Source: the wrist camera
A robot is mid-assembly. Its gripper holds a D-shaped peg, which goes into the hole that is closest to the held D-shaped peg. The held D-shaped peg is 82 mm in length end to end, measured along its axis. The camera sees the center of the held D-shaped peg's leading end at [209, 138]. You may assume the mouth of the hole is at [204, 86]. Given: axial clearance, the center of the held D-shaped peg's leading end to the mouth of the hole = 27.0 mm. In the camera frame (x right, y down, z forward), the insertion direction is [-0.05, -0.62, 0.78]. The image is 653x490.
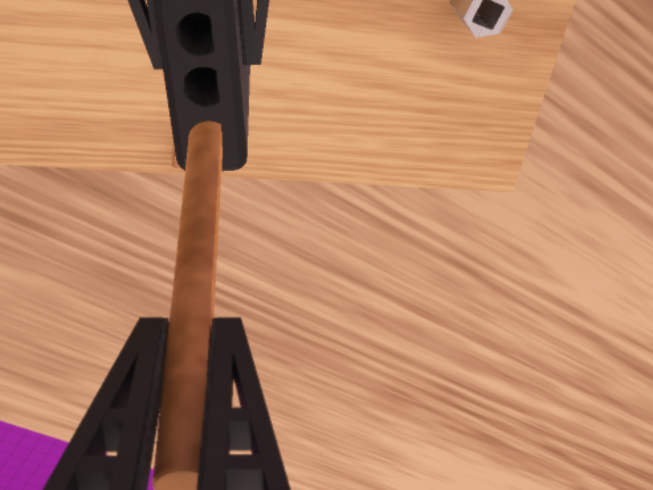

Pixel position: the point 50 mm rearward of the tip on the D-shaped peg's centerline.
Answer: [196, 314]
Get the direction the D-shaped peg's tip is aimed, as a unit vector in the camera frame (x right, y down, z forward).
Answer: [-0.05, -0.69, 0.72]
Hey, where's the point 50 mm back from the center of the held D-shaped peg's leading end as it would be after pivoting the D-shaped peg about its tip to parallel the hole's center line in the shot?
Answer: [193, 291]
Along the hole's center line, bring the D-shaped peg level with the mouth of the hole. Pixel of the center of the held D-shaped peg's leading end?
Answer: [215, 81]
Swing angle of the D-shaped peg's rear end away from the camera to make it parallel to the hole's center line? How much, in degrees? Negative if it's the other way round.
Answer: -5
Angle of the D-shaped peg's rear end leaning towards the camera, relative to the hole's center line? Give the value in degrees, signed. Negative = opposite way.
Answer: -5
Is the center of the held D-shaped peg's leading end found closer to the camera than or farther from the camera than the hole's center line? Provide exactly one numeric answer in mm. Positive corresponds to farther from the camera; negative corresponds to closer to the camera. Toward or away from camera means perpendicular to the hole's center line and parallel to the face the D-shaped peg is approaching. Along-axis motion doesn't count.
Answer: -1.8
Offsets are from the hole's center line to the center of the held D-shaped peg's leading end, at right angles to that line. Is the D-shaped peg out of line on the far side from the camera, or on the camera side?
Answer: On the camera side, 1.8 mm.
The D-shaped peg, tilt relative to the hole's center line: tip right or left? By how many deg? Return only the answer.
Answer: Left, 1°
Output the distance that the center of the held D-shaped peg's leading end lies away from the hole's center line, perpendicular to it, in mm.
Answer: 3.0 mm
